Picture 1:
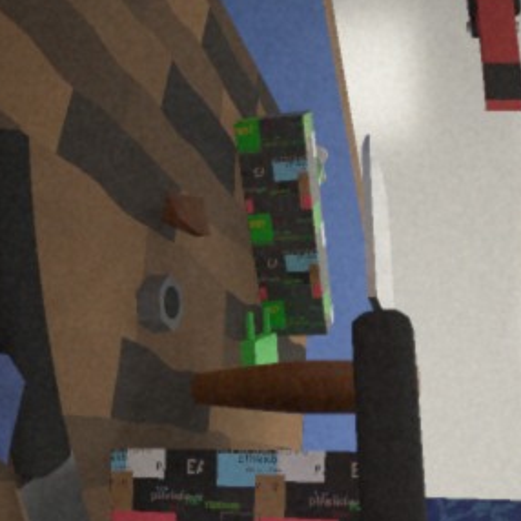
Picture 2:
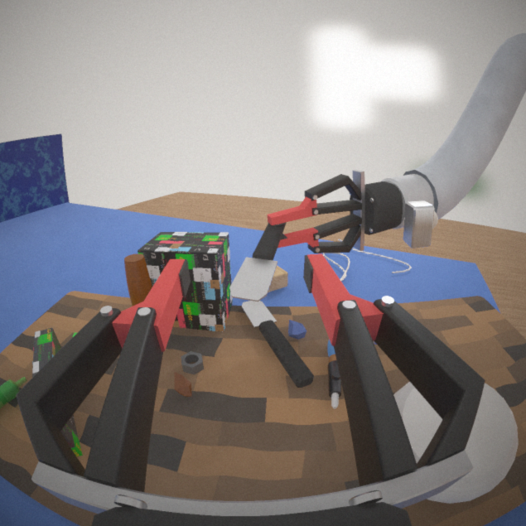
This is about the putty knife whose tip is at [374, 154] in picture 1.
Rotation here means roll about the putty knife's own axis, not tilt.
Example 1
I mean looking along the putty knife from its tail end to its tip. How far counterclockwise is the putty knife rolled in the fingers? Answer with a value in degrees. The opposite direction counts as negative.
8
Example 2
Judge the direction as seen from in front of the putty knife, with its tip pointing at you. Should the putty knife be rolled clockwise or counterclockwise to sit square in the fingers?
Counterclockwise
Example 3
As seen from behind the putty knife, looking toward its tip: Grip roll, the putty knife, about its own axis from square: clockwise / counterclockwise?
Counterclockwise
